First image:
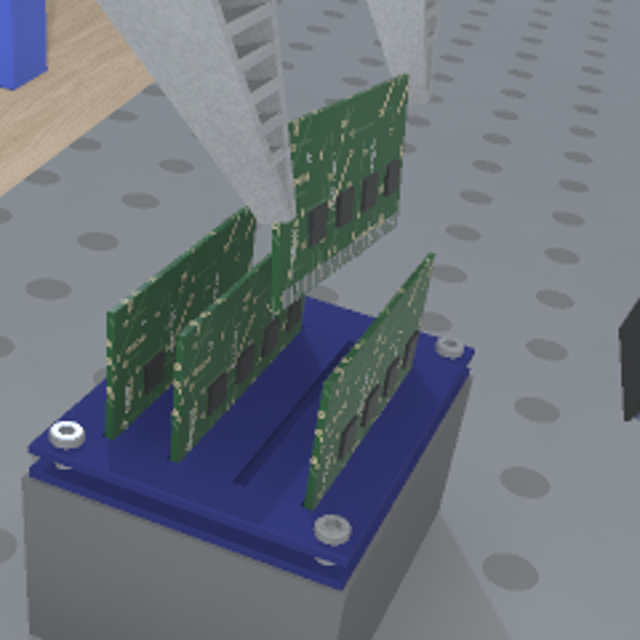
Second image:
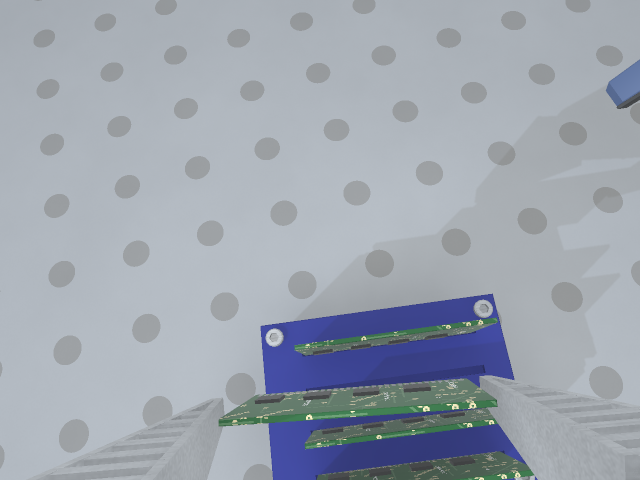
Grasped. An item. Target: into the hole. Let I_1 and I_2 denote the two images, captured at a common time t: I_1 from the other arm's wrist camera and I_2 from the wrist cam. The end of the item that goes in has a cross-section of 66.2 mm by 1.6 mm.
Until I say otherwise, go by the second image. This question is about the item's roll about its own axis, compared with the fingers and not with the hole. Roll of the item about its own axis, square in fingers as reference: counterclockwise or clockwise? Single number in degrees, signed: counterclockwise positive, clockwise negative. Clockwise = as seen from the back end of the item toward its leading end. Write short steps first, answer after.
Across its leading end, its midline runs from [260, 397] to [462, 381]
Square in the fingers, that would run from [260, 395] to [462, 382]
So it's rolled about 1° counterclockwise
Final answer: 1
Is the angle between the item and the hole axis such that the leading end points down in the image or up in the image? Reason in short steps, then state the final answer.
Leading end at [358, 389]
30 mm back along its center line: [353, 409]
If it were straight, that would be at [360, 392]
The difference has a component of 17.5 px down in the image
At about 4.33 px/mm, that's 17.5 / 4.33 = 4.0 mm
Its back end leans asin(4.0 / 30) = 8° that way, so its leading end points up in the image
Final answer: Up
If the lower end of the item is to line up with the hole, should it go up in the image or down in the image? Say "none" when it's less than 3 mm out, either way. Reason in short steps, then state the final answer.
Leading end at [358, 389], hole at [395, 380]
Gap along the axis ≈ 28.2 mm
Pushed straight in, it lands at [357, 387]
Its miss has a component of 6.7 px down in the image
Scale that way ≈ 2.8 px/mm
Offset = 6.7 / 2.8 = 2.4 mm
Final answer: none
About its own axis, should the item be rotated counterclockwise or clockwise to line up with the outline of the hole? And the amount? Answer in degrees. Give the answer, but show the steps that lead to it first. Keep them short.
Across its leading end, its midline runs from [260, 397] to [462, 381]
Matched to the hole, that would run from [260, 401] to [461, 376]
So it's rolled about 3° clockwise
Final answer: Counterclockwise, 3°
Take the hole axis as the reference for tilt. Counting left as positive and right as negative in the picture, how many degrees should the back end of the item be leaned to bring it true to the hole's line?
-4°
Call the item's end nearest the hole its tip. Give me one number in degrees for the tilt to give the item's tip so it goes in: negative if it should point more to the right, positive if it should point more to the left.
+4°
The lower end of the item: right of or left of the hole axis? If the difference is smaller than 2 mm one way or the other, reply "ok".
Left
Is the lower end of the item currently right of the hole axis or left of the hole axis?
Left
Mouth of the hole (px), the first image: [302, 405]
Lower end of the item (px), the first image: [341, 265]
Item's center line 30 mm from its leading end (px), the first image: [349, 120]
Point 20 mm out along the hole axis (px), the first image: [314, 326]
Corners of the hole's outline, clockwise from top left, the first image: [348, 340], [359, 343], [245, 486], [231, 482]
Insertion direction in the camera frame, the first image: [-0.14, 0.77, 0.62]
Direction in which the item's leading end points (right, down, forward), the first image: [-0.05, 0.85, 0.53]
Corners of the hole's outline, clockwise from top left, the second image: [306, 388], [483, 364], [485, 372], [306, 396]
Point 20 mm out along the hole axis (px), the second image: [400, 381]
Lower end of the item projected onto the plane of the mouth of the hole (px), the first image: [323, 376]
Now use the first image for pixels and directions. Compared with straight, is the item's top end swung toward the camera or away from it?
The top end is swung away from the camera.
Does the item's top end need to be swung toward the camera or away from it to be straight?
The top end needs to be swung toward the camera.
